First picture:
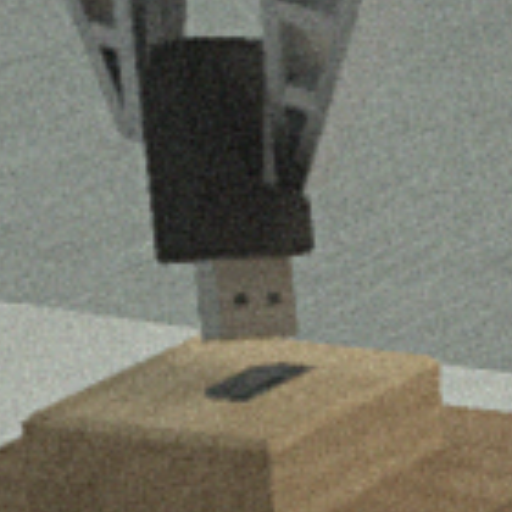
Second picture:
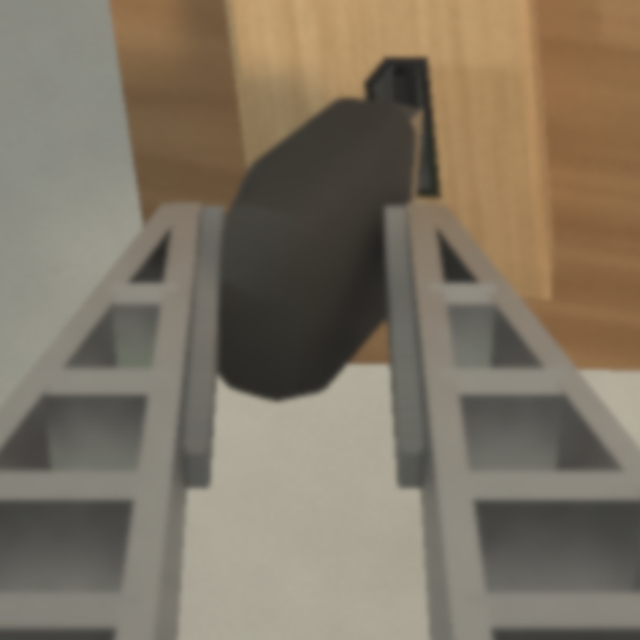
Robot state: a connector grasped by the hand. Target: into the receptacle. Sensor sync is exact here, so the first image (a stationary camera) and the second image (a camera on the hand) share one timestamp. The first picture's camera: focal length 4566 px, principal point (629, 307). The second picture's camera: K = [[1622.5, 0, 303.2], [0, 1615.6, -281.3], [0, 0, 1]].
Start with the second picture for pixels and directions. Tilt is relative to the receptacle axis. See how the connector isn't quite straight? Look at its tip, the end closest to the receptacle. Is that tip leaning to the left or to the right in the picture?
Right
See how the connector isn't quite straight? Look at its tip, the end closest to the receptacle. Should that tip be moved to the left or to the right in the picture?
Left
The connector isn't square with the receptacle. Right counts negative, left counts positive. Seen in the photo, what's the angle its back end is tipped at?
15°
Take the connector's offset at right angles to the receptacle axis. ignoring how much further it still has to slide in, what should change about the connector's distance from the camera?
make it closer
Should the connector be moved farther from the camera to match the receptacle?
No
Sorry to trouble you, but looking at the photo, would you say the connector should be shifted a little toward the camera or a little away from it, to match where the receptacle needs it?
toward
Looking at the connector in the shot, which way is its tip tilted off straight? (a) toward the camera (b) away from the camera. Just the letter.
b
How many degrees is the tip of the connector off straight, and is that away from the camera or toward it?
9°, away from the camera
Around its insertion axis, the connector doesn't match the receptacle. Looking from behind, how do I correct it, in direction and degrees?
Counter-clockwise by 7°
